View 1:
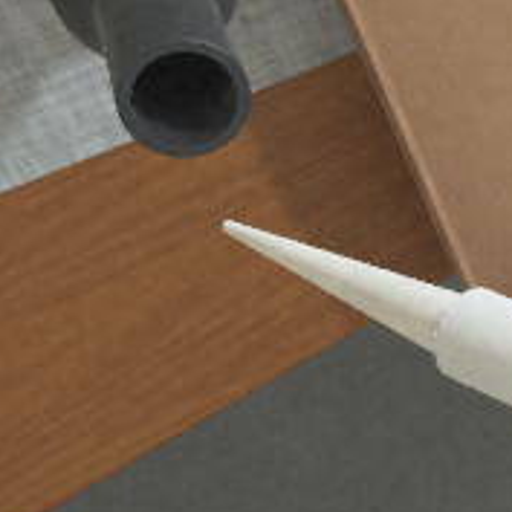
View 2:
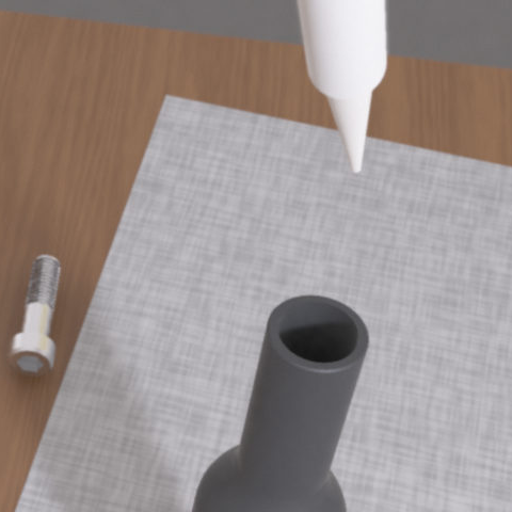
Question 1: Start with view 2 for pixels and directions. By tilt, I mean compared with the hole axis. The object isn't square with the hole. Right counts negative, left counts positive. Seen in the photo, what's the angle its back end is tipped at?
7°
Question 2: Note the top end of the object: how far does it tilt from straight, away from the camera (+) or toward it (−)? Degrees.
-29°
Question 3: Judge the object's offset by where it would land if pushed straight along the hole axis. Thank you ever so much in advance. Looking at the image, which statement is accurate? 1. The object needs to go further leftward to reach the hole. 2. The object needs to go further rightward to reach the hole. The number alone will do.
2
